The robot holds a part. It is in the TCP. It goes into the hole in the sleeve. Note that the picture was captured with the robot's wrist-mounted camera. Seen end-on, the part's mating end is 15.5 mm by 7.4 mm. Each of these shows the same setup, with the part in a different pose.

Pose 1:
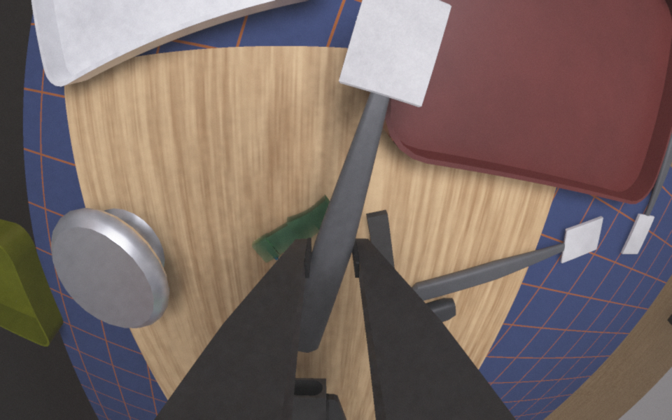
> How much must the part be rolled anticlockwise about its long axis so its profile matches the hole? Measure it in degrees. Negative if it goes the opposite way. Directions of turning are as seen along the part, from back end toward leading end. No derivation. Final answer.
0
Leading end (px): [301, 348]
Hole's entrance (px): [305, 387]
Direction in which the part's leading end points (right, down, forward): [-0.27, 0.89, 0.36]

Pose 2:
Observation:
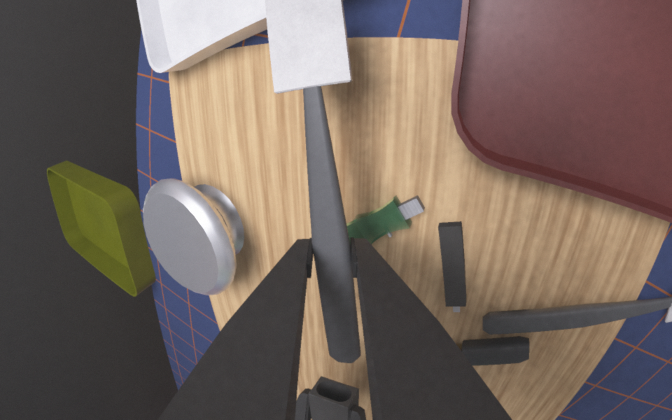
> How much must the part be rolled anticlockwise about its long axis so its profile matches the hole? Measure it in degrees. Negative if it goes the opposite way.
-9
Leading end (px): [345, 359]
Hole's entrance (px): [333, 391]
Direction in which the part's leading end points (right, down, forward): [0.11, 0.96, 0.26]

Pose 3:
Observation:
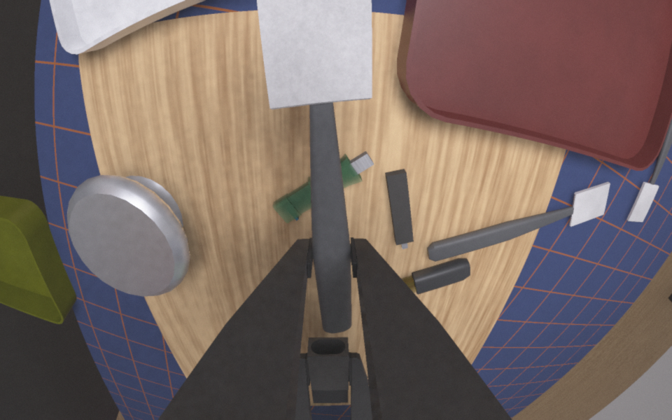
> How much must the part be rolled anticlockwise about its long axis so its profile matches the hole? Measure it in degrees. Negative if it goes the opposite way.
-9
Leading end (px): [337, 329]
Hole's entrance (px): [328, 346]
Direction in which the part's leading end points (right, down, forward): [0.04, 0.78, 0.62]

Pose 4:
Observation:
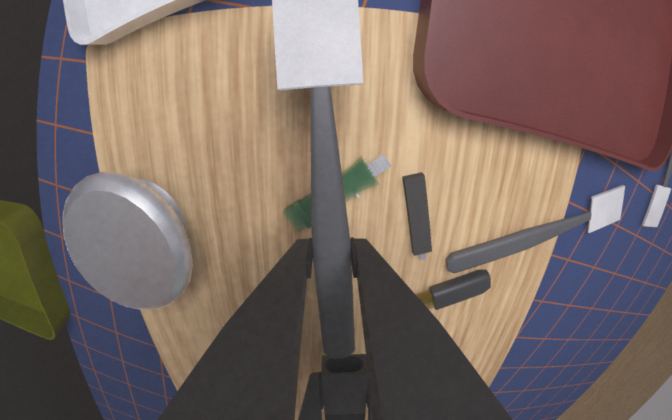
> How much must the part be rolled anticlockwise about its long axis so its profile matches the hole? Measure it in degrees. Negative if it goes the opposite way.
0
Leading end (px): [339, 355]
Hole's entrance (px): [344, 364]
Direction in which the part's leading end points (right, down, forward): [0.06, 0.94, 0.33]

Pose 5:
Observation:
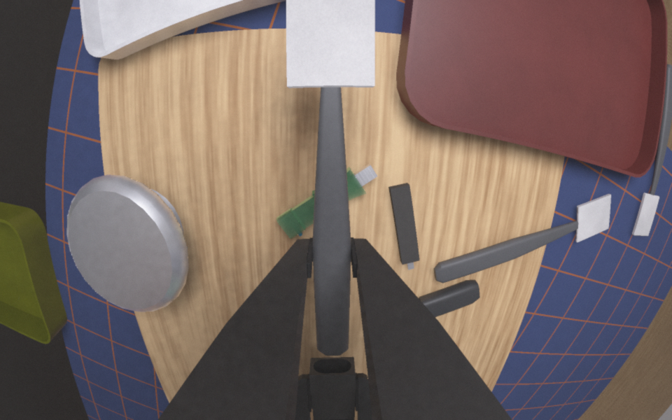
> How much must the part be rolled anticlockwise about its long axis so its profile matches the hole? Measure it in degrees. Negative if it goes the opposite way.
0
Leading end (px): [332, 352]
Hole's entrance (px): [332, 365]
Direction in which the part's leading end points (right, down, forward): [0.00, 0.93, 0.37]

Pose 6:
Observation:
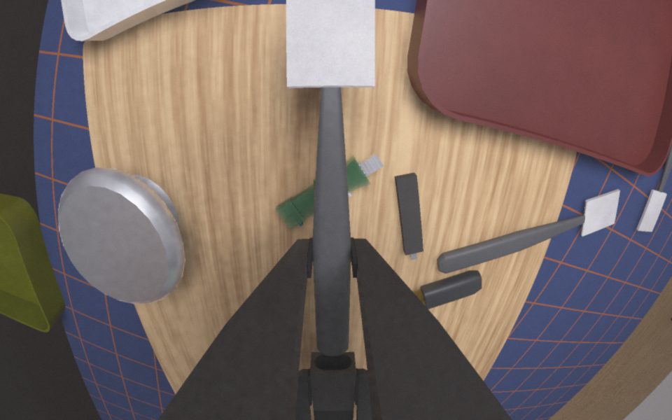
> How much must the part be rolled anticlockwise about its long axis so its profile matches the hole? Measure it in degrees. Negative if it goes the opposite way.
0
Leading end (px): [332, 352]
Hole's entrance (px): [332, 361]
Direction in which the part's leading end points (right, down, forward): [0.00, 0.93, 0.37]

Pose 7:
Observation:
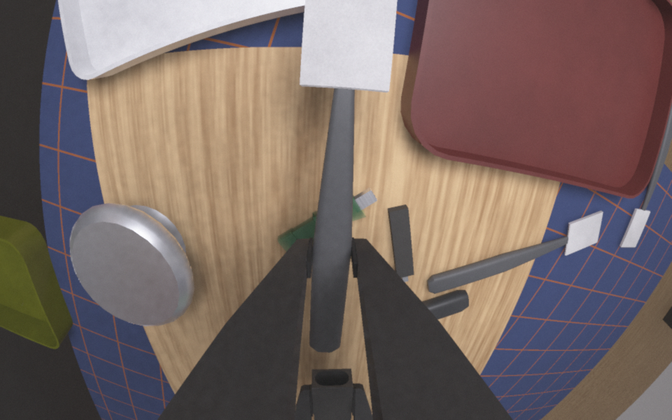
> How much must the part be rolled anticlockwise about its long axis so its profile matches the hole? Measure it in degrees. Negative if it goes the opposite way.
1
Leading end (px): [324, 349]
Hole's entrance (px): [332, 378]
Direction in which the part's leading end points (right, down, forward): [-0.07, 0.91, 0.41]

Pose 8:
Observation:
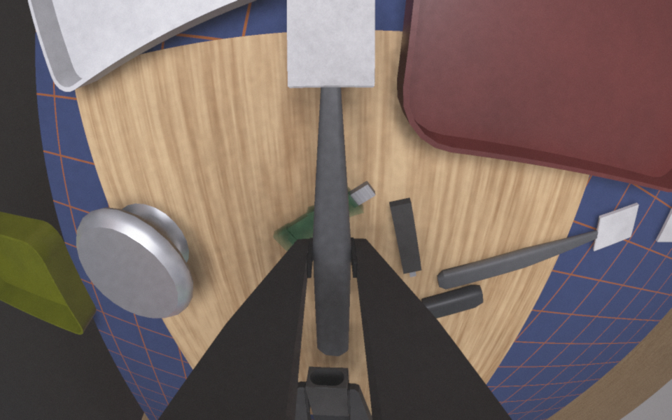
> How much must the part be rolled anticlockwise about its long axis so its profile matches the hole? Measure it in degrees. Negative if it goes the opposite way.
3
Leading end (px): [332, 352]
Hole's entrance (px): [327, 377]
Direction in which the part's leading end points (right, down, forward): [0.00, 0.93, 0.37]
